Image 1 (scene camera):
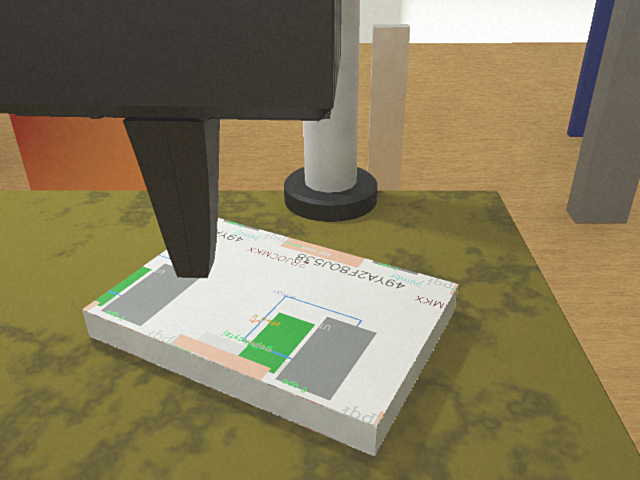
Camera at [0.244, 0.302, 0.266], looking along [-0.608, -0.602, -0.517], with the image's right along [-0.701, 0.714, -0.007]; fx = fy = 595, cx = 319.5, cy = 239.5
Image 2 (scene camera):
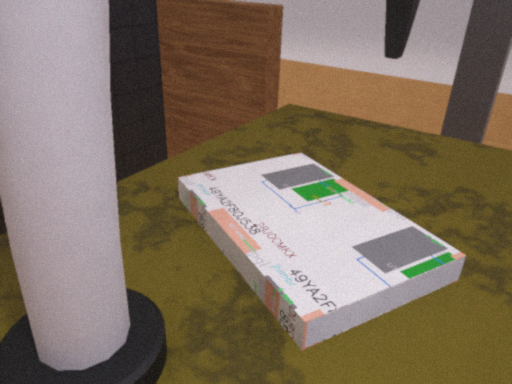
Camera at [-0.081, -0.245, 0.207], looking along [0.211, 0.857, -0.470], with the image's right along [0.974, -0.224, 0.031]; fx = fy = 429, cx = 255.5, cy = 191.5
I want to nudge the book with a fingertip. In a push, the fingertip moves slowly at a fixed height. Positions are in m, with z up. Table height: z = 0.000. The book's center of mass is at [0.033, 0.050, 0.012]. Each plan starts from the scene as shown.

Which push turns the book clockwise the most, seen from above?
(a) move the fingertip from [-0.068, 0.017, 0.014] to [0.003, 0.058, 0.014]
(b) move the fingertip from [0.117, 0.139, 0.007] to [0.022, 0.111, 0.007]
(a)
